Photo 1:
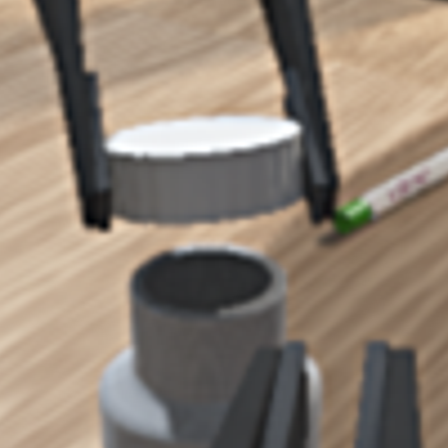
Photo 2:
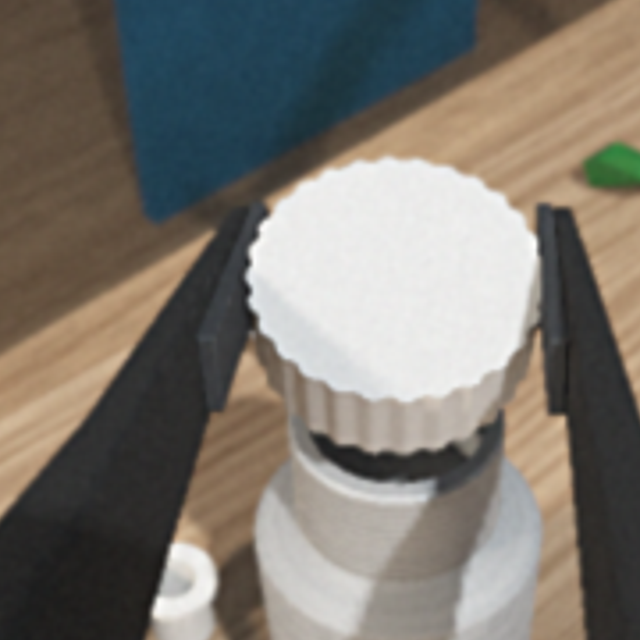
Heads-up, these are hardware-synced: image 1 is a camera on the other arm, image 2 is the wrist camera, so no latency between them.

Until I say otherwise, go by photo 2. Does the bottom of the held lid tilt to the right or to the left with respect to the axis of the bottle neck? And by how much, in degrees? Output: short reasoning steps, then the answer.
Bottom at (394, 329)
10 mm back along its center line: (395, 287)
If it were straight, that would be at (393, 273)
The difference has a component of 2.0 px to the right
At about 7.69 px/mm, that's 2.0 / 7.69 = 0.3 mm
Its tail end leans asin(0.3 / 10) = 2° that way, so its bottom points to the left
Answer: 2 deg left
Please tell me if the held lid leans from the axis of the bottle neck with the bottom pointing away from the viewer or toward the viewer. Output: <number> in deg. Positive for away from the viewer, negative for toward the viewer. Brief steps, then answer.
If it were straight, the held lid would be seen about 48° from end-on
It's seen about 33° from end-on
Its tail end leans 48 - 33 = 15° toward the viewer, so its bottom points away from the viewer
Answer: 15
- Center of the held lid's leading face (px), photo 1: (207, 202)
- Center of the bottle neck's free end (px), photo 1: (208, 278)
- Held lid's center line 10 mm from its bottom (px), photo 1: (202, 152)
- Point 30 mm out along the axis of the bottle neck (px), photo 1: (204, 141)
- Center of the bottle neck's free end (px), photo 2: (396, 416)
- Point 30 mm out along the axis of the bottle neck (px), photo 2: (395, 256)
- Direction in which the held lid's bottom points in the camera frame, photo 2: [-0.08, 0.67, 0.74]
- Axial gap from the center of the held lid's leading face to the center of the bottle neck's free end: 17.0 mm
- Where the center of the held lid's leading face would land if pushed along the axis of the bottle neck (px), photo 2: (395, 415)
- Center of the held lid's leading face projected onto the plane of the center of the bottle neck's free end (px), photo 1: (209, 278)
